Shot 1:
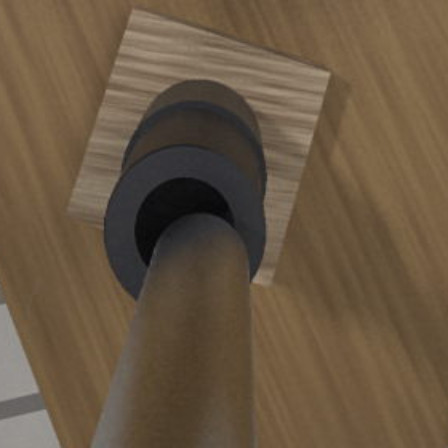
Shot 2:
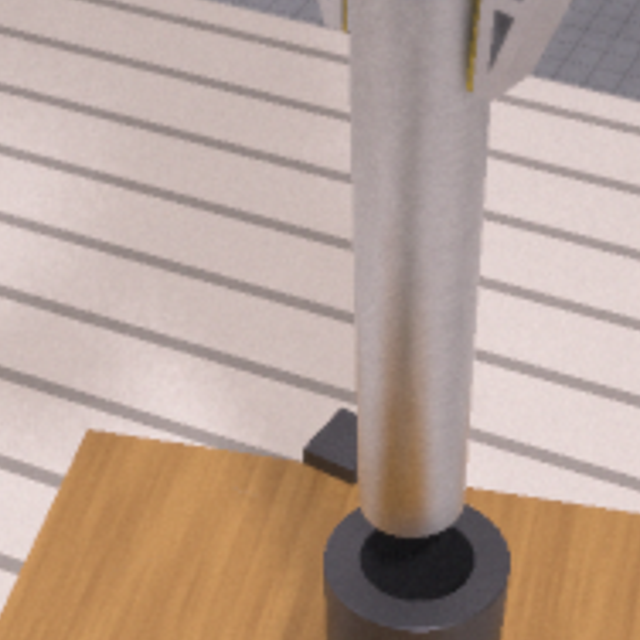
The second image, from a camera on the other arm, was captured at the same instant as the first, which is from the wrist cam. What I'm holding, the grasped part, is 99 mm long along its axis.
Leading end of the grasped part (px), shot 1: (200,265)
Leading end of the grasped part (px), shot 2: (411,497)
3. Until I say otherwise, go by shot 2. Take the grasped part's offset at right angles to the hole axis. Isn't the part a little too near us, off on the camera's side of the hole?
No
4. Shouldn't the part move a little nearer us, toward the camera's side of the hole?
Yes
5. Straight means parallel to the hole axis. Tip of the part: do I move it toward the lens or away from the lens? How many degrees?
Toward the lens, 2°
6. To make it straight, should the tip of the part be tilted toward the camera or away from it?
The tip should be tilted 2° toward the camera.
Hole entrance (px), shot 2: (417,558)
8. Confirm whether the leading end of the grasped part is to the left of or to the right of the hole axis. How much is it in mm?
1.6 mm left
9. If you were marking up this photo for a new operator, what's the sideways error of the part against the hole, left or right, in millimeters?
Left, 1.6 mm
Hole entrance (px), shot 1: (184,230)
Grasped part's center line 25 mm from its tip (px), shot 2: (413,394)
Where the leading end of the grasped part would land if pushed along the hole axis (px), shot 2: (409,540)
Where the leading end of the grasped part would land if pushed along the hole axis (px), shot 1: (202,244)
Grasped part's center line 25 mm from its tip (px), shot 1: (193,317)
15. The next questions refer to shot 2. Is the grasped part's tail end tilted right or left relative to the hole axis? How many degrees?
1° left
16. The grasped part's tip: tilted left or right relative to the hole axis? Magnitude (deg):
1° right
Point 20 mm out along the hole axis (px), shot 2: (421,480)
